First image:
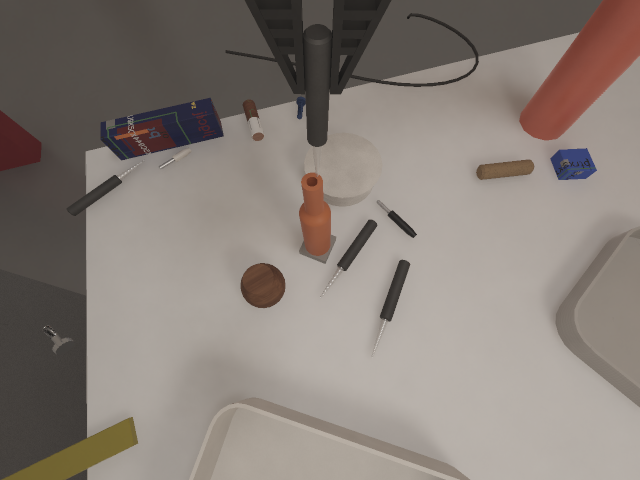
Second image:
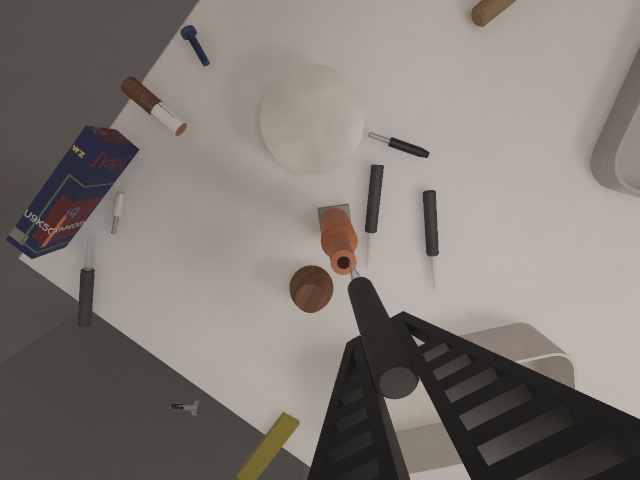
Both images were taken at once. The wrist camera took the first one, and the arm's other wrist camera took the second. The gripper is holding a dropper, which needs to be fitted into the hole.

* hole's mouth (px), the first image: [312, 181]
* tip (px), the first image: [317, 176]
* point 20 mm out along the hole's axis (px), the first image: [310, 162]
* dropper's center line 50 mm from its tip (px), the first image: [317, 116]
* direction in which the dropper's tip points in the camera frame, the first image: [-0.01, 0.38, 0.93]
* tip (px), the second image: [350, 262]
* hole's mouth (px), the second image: [343, 262]
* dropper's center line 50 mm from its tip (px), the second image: [367, 306]
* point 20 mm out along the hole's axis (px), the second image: [346, 276]
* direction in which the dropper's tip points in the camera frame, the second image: [-0.03, -0.24, 0.97]
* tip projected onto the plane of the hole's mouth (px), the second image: [349, 259]
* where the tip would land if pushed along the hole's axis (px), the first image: [317, 181]
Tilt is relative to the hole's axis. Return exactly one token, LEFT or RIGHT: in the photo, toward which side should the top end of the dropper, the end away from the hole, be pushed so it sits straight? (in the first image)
LEFT
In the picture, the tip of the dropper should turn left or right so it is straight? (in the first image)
right
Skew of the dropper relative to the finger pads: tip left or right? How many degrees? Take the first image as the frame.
0°
